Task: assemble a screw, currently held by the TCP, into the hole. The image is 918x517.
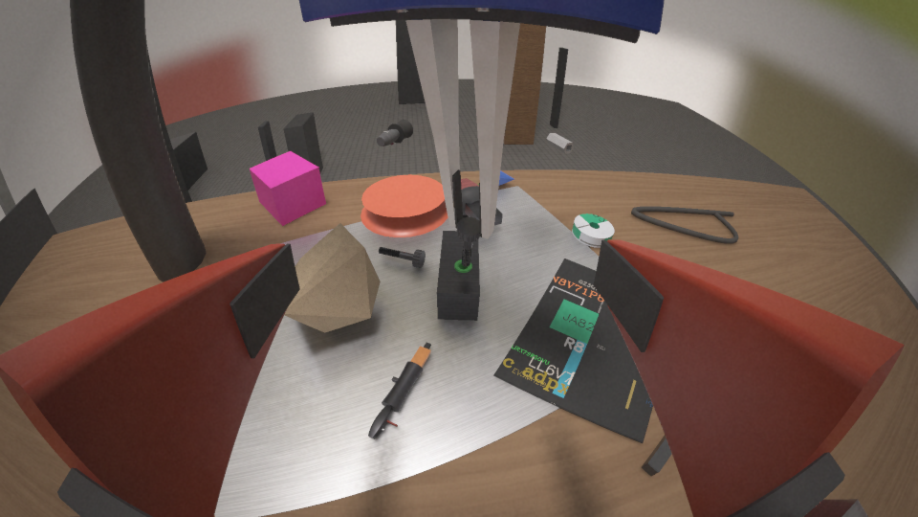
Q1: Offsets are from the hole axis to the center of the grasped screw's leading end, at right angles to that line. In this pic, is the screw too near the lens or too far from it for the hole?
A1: Too near

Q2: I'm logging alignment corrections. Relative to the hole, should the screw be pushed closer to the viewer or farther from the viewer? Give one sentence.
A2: It should be pushed farther from the viewer.

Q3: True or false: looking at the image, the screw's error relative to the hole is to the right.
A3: True

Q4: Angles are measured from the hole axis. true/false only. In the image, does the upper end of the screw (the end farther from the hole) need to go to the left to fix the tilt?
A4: true

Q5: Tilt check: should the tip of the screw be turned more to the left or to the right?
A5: right

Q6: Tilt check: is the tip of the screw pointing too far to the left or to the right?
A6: left

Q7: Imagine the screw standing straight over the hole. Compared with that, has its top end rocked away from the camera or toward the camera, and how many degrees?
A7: Toward the camera, 15 degrees.

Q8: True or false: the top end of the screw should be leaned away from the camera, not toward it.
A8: True

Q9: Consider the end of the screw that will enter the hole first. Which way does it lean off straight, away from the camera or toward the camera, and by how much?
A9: Away from the camera, 15°
